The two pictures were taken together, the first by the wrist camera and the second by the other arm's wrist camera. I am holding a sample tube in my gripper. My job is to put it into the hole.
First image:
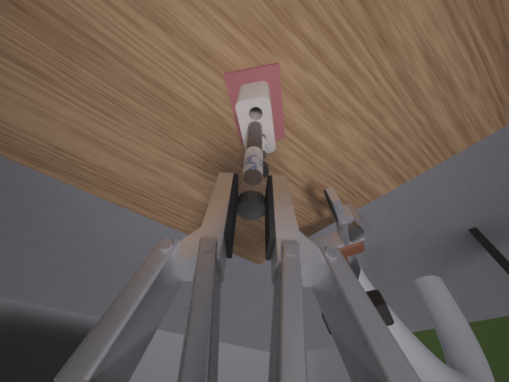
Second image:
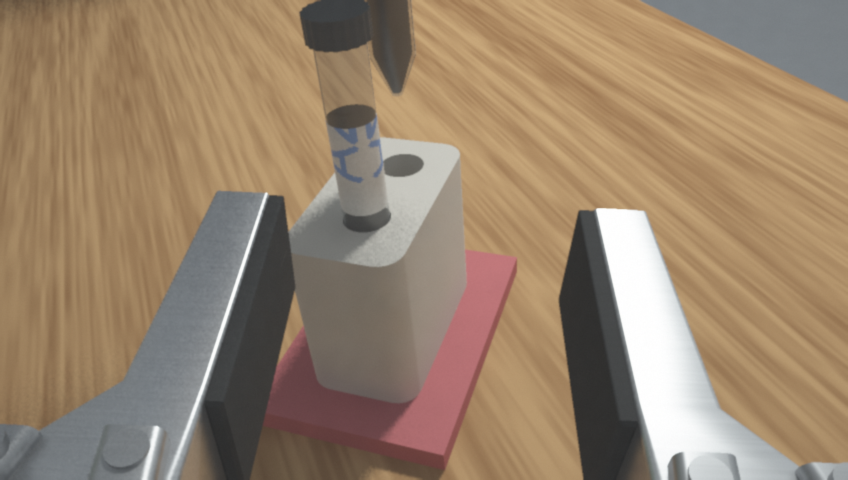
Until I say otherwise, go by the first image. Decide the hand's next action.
Shift the sample tube 2 mm away from the viewer. Then guide it straight in.
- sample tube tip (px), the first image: [255, 122]
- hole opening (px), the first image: [255, 113]
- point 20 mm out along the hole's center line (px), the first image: [255, 122]
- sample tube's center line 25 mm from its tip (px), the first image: [254, 135]
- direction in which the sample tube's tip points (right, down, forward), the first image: [0.03, -0.67, 0.74]
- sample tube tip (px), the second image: [397, 93]
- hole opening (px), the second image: [401, 165]
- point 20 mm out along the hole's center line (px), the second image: [395, 108]
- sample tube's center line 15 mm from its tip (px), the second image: [391, 45]
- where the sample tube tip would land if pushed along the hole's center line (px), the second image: [404, 162]
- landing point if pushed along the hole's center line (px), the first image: [255, 112]
